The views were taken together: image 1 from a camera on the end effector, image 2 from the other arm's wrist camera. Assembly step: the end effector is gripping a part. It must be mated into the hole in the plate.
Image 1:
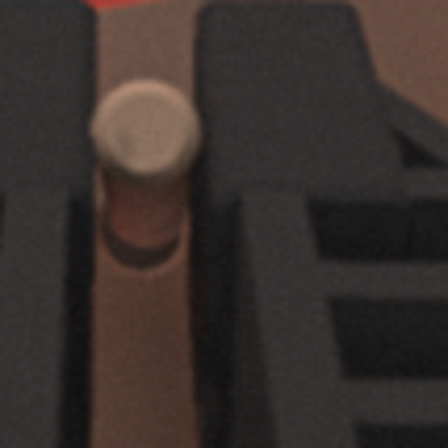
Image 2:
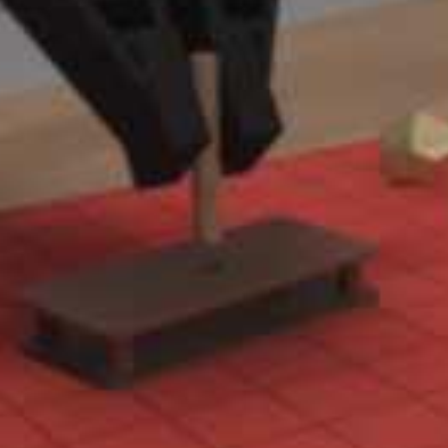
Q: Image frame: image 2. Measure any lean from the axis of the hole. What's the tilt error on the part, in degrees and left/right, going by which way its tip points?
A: 2° left
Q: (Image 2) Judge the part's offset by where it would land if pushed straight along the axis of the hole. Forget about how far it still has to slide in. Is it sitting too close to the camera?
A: Yes
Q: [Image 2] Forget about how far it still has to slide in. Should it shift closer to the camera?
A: No
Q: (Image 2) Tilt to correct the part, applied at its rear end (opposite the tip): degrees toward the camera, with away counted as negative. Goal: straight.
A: 5°
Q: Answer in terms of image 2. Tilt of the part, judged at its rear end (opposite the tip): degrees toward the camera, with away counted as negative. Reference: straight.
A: -5°
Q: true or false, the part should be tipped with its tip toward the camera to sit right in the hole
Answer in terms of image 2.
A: false
